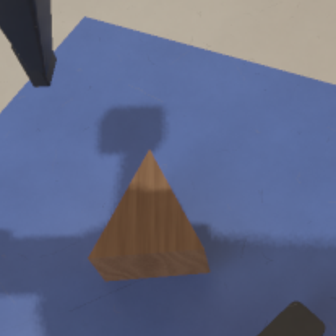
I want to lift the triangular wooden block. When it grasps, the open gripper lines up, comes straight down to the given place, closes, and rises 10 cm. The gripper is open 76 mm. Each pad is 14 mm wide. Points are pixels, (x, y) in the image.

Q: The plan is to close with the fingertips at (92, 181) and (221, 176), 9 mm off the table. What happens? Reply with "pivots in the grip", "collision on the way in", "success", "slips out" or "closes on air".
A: success
